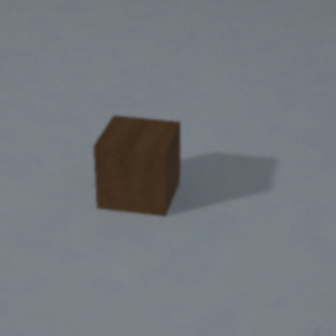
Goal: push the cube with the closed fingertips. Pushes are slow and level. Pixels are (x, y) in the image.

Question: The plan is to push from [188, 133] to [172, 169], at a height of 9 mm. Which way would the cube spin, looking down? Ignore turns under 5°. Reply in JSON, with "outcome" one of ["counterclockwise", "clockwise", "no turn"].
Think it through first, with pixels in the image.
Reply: In the image, it goes mostly down.
The center of mass is at [138, 164]. Projected to the push's height, it's at [139, 170].
The push's line passes right of the center of mass.
Pushing down, right of the center of mass, turns it clockwise.
Answer: {"outcome": "clockwise"}
